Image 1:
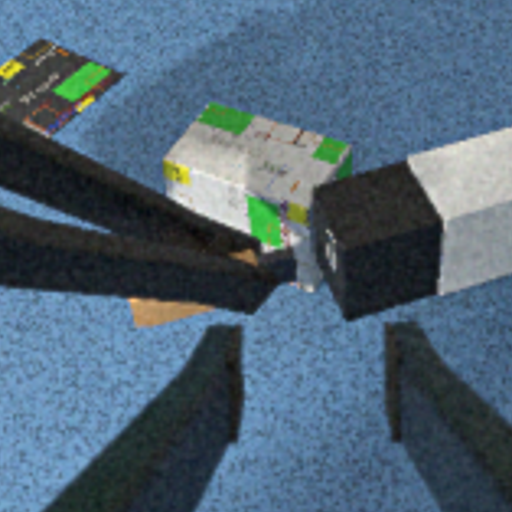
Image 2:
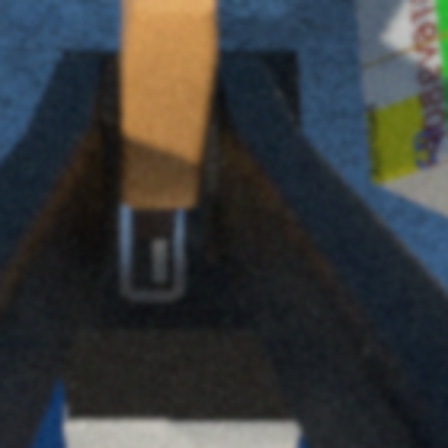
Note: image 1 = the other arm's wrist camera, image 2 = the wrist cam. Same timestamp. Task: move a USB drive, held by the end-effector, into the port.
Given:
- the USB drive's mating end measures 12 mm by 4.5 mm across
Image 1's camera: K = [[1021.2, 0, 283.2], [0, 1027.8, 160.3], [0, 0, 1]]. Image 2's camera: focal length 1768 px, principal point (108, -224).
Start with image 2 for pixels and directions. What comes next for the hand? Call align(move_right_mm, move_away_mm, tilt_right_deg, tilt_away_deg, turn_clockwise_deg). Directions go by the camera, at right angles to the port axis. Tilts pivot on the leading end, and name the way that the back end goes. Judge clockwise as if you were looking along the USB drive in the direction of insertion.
align(-0.2, -1.0, -2, 0, 1)
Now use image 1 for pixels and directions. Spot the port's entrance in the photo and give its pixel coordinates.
(331, 250)
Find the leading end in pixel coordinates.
(294, 263)
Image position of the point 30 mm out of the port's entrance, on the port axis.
(239, 278)
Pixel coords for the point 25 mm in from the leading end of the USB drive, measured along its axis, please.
(216, 284)
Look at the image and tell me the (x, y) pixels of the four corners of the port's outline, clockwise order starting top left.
(328, 231), (333, 242), (334, 269), (329, 257)
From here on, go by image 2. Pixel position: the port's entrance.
(152, 237)
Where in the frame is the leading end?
(153, 186)
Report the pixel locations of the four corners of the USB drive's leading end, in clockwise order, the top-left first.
(131, 134), (173, 134), (175, 240), (132, 240)
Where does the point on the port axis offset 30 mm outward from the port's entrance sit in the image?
(150, 125)
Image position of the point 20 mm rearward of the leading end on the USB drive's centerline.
(159, 106)
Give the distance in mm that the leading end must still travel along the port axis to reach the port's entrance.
12.0 mm
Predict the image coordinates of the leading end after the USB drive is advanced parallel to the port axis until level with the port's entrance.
(153, 228)
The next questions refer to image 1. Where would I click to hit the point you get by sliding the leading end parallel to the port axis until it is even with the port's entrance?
(331, 252)
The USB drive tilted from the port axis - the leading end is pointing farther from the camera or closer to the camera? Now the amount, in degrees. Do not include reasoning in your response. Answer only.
1 deg closer
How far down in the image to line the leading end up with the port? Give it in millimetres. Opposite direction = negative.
-0.5
